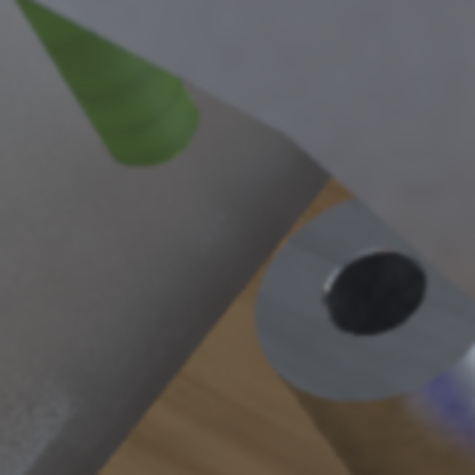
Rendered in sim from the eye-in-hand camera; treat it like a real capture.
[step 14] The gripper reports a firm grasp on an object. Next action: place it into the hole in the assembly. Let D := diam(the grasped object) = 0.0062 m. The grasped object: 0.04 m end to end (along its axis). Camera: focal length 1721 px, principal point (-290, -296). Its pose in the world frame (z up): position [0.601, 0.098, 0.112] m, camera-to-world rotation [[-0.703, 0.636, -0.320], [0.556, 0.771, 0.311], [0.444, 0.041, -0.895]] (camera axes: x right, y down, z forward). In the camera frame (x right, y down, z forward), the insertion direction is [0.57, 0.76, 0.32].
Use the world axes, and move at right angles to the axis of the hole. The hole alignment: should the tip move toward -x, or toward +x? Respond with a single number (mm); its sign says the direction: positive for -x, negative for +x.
5.3
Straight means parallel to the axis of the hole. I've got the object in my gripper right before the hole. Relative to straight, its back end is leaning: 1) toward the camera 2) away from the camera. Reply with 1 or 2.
2
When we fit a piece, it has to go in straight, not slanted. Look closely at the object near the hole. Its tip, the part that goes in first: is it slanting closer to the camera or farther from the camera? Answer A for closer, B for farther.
A
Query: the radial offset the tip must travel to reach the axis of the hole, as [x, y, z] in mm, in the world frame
[-5.3, -0.1, 2.3]
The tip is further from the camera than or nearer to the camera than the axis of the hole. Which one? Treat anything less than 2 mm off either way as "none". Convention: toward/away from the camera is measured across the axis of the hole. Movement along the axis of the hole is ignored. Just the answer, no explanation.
none
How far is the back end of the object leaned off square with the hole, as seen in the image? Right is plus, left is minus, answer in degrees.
4°
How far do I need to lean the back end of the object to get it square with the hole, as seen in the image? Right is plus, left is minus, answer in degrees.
-4°
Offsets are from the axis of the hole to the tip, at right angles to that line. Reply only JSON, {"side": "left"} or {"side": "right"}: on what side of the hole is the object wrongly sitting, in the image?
{"side": "left"}
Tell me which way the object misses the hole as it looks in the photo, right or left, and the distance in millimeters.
Left, 5.8 millimeters
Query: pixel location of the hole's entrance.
(373, 290)
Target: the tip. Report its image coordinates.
(160, 141)
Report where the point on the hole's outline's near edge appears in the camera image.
(398, 323)
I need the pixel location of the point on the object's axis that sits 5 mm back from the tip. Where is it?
(122, 80)
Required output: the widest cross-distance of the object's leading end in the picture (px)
73
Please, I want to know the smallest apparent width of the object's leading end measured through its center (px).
41
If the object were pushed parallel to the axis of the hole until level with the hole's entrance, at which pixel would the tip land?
(300, 338)
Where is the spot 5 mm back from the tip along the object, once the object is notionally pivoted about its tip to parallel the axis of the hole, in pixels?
(120, 86)
